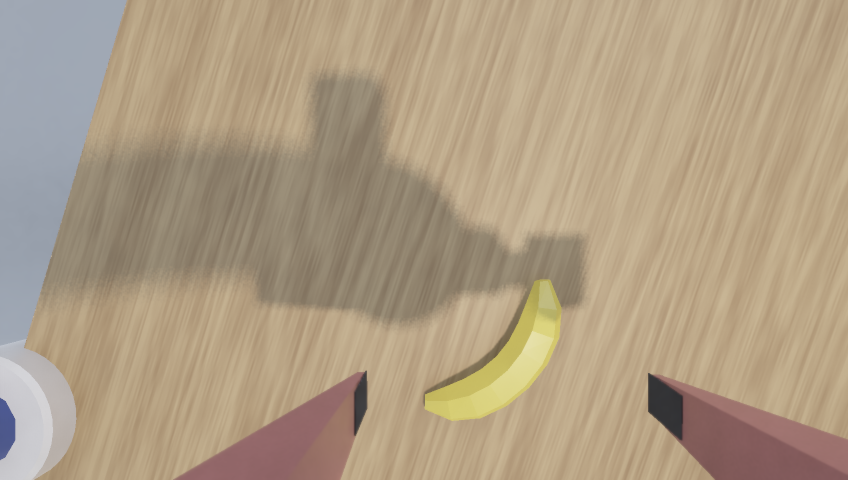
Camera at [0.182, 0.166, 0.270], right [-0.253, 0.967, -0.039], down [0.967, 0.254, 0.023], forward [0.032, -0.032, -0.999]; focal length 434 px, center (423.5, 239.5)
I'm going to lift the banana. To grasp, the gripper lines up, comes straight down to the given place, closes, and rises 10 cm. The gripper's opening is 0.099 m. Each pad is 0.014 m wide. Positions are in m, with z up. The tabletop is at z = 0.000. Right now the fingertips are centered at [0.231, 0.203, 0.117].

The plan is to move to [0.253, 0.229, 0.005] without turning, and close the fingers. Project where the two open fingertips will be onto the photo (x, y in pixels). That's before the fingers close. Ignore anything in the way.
[430, 368] and [593, 369]

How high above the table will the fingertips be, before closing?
0.005 m

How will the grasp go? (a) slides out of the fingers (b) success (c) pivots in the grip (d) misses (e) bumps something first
b
